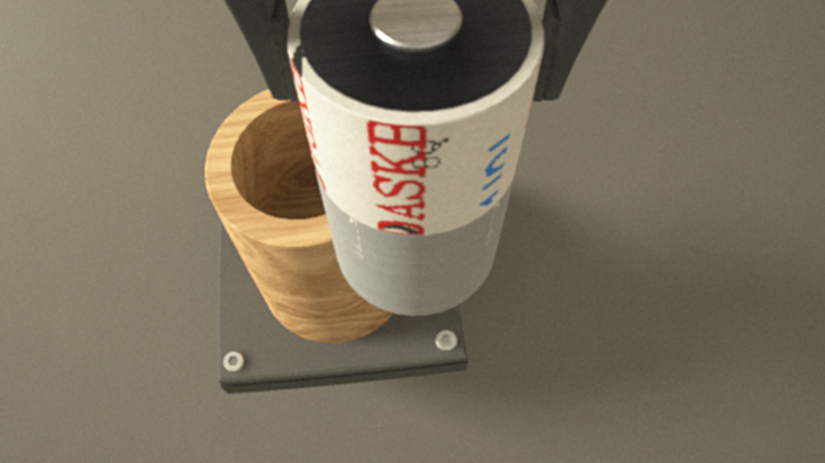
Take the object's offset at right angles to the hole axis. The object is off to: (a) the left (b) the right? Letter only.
b
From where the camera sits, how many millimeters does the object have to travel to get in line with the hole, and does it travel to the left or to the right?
21 mm, to the left
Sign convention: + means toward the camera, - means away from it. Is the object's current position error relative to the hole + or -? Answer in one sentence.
The error is +.
